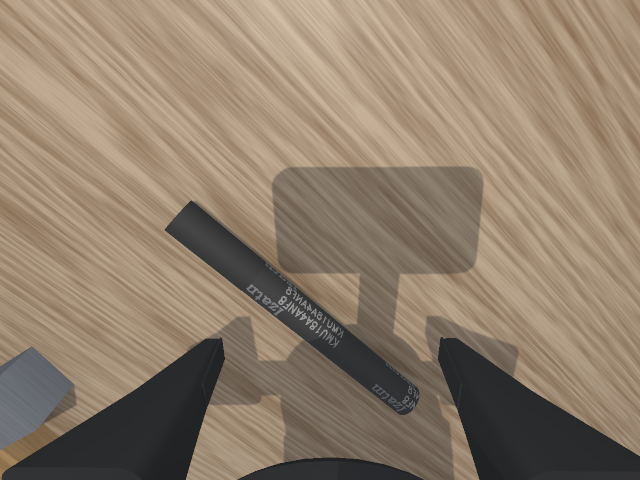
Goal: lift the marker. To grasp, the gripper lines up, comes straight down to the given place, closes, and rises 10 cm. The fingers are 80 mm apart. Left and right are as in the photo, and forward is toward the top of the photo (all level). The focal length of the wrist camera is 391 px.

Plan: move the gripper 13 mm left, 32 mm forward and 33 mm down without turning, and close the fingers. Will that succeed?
No.

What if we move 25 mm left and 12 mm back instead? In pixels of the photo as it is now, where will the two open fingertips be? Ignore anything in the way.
(163, 373) and (370, 373)

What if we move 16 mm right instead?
(267, 348) and (483, 348)

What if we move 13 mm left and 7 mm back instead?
(190, 361) and (401, 362)

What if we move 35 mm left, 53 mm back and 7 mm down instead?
(160, 432) and (339, 433)
